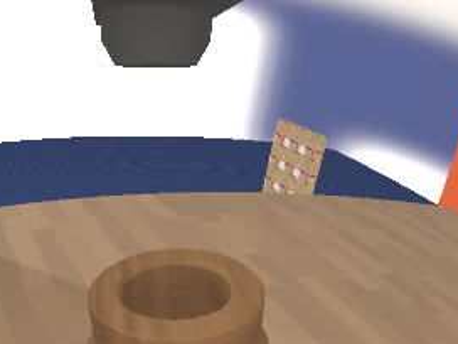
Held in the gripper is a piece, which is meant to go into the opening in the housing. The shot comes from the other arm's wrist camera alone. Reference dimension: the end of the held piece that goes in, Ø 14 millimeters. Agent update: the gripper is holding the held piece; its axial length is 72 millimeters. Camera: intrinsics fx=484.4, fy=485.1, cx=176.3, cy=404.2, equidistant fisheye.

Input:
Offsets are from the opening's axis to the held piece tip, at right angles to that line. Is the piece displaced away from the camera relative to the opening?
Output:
Yes
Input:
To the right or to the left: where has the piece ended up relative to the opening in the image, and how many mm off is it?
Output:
To the left, 1.6 mm
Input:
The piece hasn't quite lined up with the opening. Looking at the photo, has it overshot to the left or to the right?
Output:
It has overshot to the left.
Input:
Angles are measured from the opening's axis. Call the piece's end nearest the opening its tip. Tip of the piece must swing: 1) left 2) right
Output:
2
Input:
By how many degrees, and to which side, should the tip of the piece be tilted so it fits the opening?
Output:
3° to the right
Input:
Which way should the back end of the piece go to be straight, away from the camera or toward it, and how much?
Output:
Toward the camera, 7 degrees.
